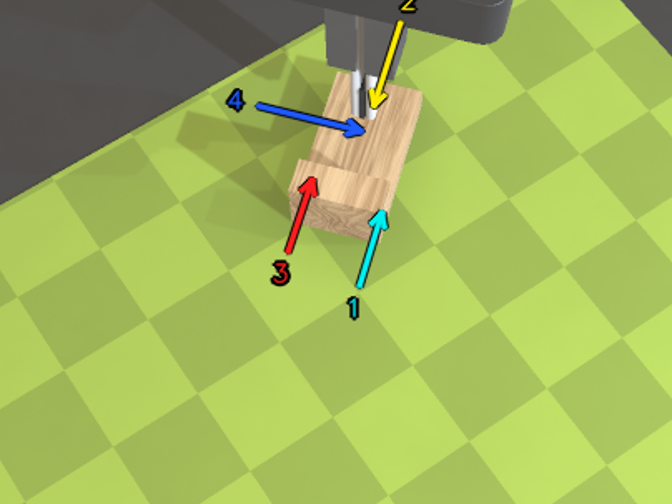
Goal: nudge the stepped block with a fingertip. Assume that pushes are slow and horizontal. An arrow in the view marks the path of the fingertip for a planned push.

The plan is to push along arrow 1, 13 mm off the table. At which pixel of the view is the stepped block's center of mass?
(353, 166)

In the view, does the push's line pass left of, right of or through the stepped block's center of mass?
Right of it

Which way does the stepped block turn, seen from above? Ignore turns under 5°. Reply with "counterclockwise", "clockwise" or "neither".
counterclockwise
